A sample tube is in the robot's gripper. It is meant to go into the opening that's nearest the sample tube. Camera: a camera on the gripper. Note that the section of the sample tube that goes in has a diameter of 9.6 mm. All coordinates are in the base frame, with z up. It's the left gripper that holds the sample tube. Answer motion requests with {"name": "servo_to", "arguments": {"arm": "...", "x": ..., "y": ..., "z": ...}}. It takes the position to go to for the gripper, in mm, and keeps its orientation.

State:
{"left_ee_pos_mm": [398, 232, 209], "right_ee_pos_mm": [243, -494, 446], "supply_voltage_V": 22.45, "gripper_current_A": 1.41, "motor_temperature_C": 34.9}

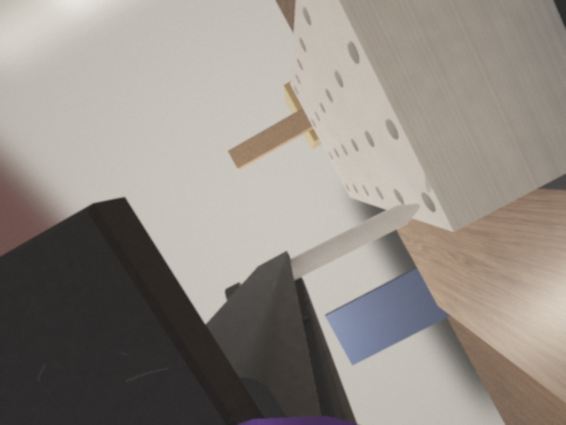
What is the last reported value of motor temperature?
34.9 C
